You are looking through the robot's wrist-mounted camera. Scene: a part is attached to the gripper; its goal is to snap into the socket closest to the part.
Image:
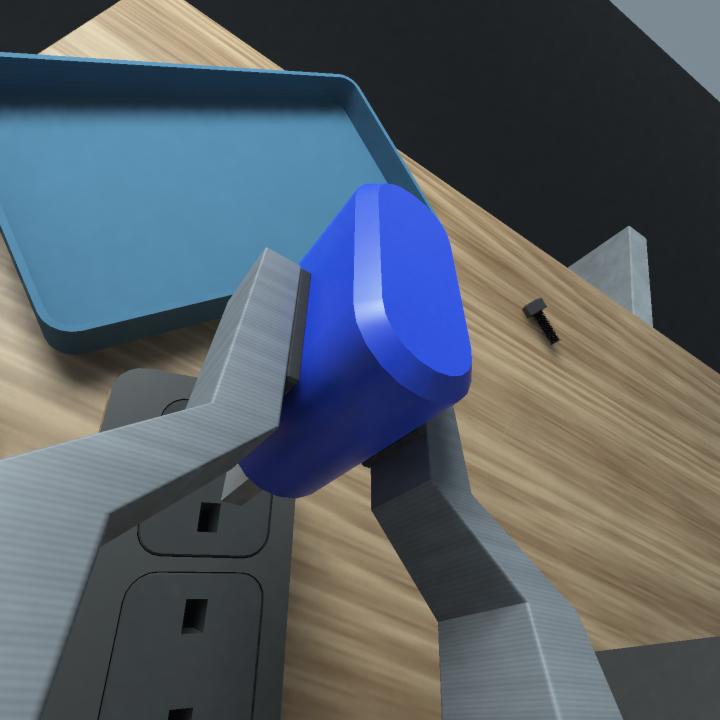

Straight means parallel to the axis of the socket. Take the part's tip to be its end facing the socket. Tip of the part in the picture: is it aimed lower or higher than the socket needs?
lower
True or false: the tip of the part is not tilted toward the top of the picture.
True
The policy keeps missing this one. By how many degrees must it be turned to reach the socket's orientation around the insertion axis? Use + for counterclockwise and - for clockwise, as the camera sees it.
7°
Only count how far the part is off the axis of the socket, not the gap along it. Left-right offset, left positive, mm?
1.5 mm
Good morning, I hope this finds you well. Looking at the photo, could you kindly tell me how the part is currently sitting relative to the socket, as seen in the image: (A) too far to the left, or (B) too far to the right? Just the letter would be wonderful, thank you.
A
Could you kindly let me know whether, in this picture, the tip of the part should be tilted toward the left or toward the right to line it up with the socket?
The tip should be tilted toward the right.
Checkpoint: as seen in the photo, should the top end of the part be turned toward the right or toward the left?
left
